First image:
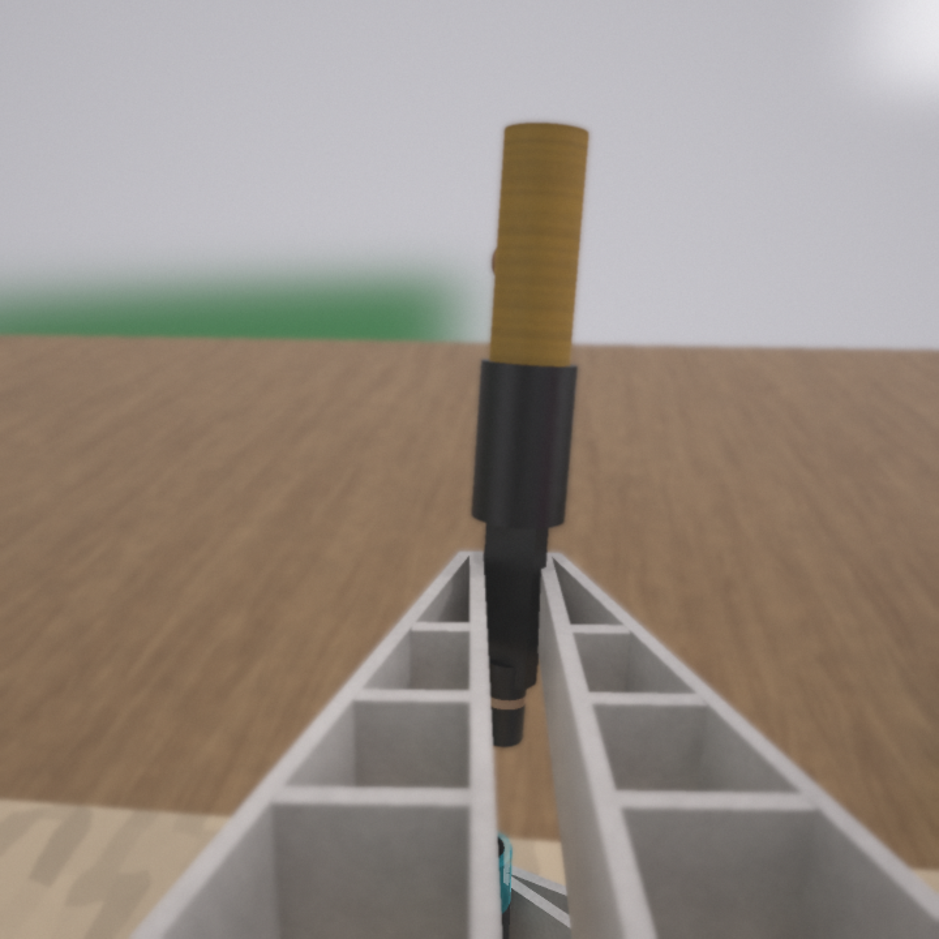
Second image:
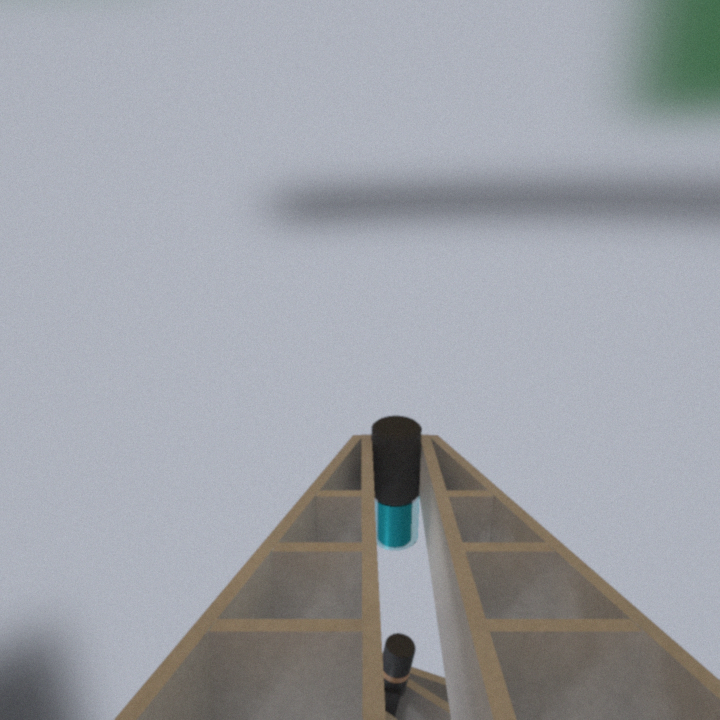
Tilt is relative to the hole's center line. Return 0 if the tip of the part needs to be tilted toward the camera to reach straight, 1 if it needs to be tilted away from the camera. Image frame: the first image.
1

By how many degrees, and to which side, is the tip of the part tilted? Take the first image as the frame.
2° to the left

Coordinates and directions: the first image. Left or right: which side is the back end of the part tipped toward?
Right

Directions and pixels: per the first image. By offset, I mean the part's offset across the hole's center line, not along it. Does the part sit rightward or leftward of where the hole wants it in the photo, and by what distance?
Rightward, 2.2 mm

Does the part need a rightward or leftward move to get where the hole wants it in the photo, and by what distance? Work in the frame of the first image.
Leftward, 2.2 mm

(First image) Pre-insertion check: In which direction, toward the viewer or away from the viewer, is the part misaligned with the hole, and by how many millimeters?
Toward the viewer, 3.7 mm

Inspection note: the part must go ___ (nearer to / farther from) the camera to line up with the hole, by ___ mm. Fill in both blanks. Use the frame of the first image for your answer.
Farther from, 3.7 mm
